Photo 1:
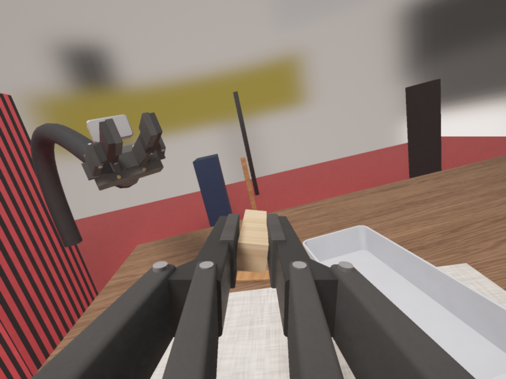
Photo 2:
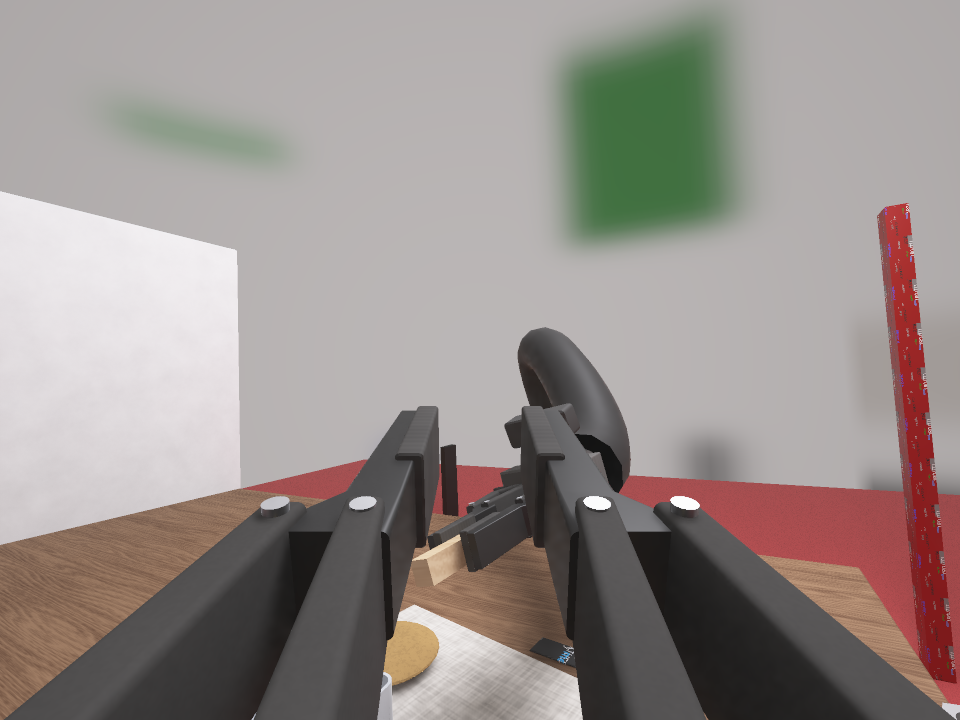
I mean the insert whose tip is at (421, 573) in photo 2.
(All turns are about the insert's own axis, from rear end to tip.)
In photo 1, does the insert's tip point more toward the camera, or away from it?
Away

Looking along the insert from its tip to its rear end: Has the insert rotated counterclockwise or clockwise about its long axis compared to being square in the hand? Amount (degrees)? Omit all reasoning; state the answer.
5 deg counterclockwise
